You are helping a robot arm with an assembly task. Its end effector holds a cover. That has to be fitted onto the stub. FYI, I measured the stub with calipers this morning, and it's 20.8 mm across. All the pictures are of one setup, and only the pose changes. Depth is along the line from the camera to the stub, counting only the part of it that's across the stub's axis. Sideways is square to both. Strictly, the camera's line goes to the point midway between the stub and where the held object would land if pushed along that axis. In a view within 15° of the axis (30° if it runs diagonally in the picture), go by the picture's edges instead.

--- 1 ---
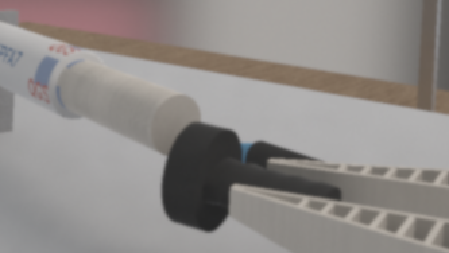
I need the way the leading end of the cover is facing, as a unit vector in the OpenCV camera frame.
[-0.86, -0.08, 0.50]

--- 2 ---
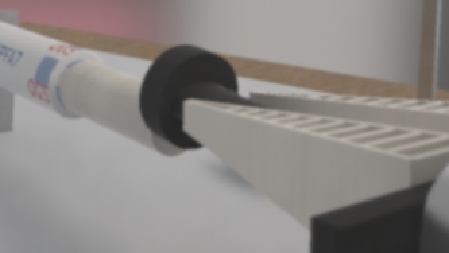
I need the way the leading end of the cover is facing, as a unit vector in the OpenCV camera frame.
[-0.59, -0.11, 0.80]

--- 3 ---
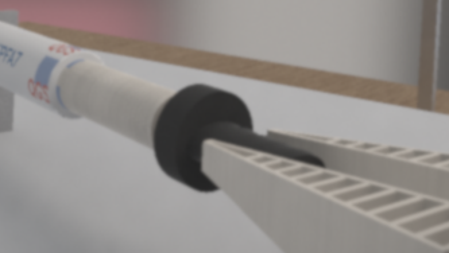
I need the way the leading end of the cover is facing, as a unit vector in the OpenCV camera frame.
[-0.62, -0.05, 0.79]

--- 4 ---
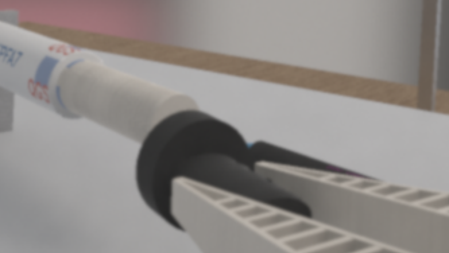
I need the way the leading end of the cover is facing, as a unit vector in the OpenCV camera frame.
[-0.47, -0.02, 0.88]

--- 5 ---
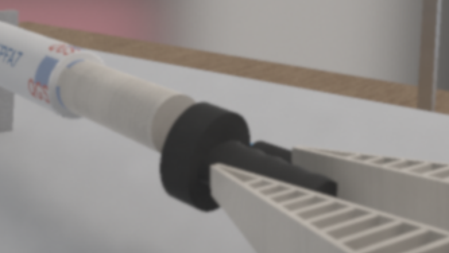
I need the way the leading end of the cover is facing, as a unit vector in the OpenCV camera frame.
[-0.76, -0.13, 0.63]

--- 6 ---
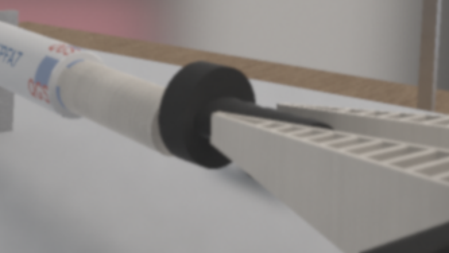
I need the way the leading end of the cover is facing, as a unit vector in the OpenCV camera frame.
[-0.67, -0.02, 0.74]

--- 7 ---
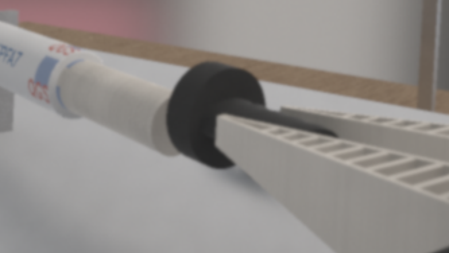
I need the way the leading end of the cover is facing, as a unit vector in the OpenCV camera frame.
[-0.62, -0.05, 0.79]
